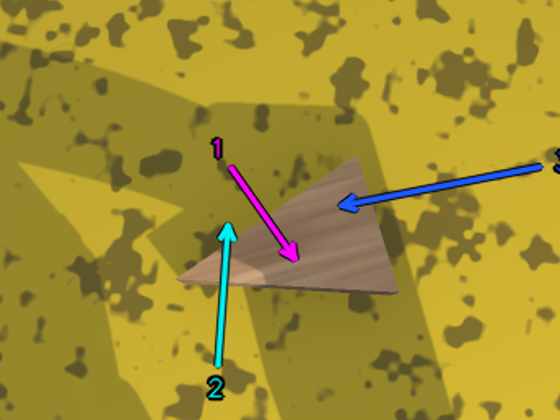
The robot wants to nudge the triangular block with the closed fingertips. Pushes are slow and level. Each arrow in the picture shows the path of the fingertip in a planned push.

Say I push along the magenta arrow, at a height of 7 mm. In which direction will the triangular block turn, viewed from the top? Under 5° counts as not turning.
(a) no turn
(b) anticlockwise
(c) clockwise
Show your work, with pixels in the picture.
The push goes from (231, 167) to (294, 258).
In the picture, it goes mostly down.
The center of mass is at (310, 244).
The push's line passes left of the center of mass.
Pushing down, left of the center of mass, turns it counterclockwise.
Answer: b
